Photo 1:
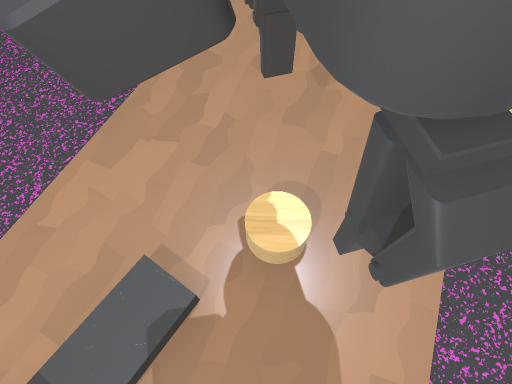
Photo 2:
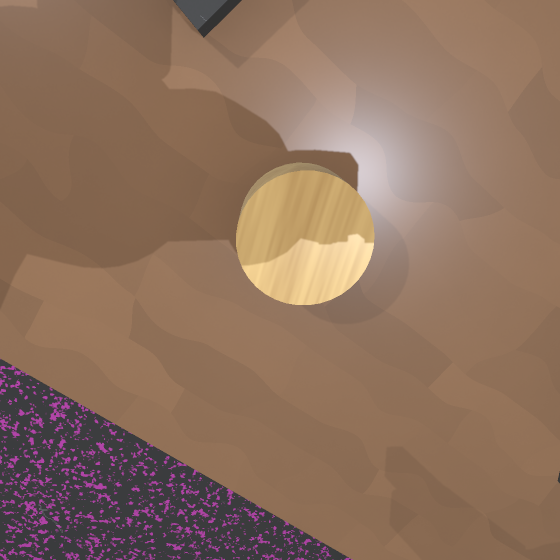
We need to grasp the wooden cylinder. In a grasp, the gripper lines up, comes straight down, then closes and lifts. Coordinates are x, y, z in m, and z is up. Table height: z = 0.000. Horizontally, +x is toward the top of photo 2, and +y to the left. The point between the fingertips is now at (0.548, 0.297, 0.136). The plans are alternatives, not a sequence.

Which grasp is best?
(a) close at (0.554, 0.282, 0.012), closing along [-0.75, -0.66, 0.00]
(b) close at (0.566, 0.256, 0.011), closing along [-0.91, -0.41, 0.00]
(a)

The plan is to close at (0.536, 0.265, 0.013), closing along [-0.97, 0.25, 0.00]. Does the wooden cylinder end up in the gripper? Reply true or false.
false

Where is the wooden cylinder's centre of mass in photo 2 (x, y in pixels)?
(302, 232)

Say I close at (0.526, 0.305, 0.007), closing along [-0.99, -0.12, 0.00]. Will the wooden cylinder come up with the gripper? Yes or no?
No

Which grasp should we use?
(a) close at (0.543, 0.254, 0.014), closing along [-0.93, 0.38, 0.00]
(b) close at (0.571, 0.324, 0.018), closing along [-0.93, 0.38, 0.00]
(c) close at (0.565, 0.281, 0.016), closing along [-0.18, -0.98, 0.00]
(c)

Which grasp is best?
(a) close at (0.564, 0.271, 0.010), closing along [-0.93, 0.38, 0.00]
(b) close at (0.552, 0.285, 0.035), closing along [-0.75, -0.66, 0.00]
(a)

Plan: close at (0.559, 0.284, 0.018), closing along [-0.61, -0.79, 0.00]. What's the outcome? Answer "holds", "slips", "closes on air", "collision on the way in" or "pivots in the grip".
holds

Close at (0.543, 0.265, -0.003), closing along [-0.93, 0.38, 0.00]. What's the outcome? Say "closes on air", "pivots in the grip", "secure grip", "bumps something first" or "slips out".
bumps something first
